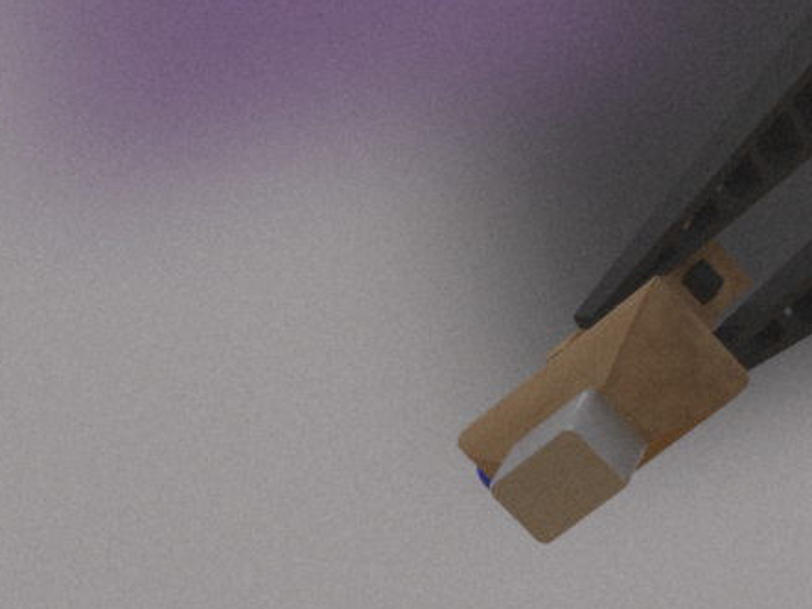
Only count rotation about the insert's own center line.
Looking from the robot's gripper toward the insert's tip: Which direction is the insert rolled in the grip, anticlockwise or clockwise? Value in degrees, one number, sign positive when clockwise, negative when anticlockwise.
15.1

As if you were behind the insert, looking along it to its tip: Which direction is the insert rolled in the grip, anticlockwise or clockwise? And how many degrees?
15.1 degrees clockwise

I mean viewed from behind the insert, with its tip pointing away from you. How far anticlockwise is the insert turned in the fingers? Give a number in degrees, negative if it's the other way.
-15.1

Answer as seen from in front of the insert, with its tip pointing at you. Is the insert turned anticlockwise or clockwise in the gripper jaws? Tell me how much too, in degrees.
15.1 degrees anticlockwise
